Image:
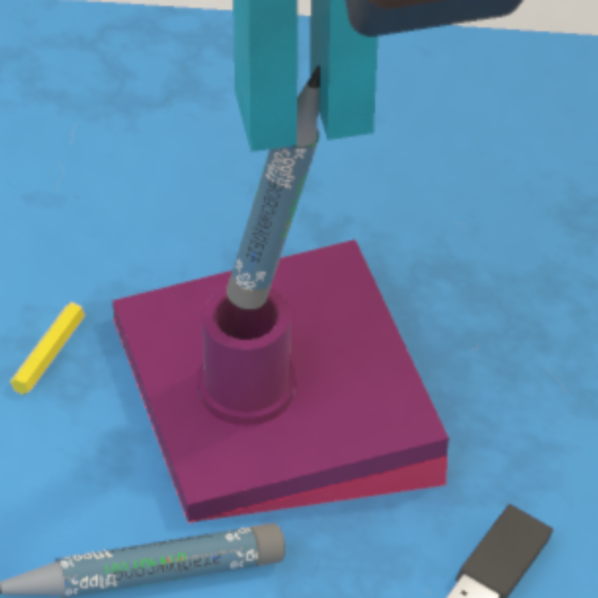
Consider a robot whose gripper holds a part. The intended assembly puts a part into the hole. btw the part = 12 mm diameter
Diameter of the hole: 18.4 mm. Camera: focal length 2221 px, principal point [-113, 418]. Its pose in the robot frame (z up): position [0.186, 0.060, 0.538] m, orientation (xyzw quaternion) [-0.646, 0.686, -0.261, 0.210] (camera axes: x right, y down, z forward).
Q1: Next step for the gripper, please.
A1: Swing the part's tail end 12° left, pivoting on its leading end. Then guide it straight in.

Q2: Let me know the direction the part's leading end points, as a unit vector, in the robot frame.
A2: [0.04, 0.02, -1.00]

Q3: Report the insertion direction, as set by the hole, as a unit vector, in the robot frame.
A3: [0.02, -0.18, -0.98]

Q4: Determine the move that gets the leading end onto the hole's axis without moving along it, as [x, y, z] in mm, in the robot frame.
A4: [0.0, 0.0, 0.0]

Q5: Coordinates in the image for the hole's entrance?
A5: [246, 314]

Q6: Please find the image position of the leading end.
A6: [246, 295]

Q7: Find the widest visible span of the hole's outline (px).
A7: 62

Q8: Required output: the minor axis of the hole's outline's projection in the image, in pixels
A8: 48

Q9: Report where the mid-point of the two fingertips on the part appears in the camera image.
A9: [303, 115]

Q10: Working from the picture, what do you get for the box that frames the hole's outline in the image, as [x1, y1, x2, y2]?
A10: [215, 290, 277, 338]

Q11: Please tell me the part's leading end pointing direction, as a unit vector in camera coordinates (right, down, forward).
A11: [-0.08, 0.60, 0.80]

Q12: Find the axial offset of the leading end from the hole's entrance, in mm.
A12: 8.9

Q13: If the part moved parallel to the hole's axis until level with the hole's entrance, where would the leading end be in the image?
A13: [246, 314]
